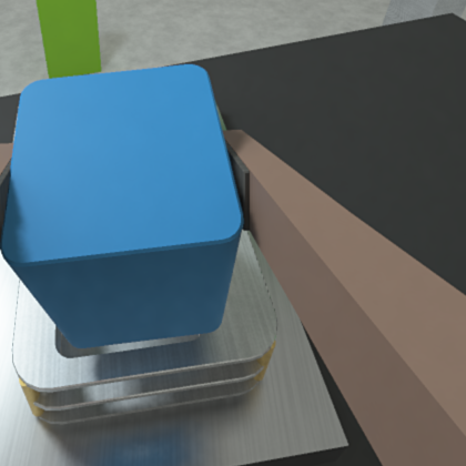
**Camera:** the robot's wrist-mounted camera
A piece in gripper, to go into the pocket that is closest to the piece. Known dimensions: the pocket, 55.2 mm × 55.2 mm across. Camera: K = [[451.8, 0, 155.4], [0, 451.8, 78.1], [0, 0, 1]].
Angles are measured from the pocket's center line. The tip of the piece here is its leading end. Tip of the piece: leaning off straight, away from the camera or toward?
Away
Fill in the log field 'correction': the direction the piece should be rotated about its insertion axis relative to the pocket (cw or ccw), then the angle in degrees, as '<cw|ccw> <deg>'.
ccw 3
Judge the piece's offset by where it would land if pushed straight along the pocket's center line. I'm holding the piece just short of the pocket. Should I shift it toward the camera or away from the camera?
I should shift it away from the camera.
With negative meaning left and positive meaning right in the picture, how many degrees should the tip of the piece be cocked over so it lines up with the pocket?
-4°
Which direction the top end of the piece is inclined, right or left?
It is inclined to the left.
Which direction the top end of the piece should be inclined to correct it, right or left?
It should be inclined to the right.
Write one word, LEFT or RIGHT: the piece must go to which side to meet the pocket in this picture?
LEFT
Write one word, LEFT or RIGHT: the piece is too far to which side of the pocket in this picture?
RIGHT
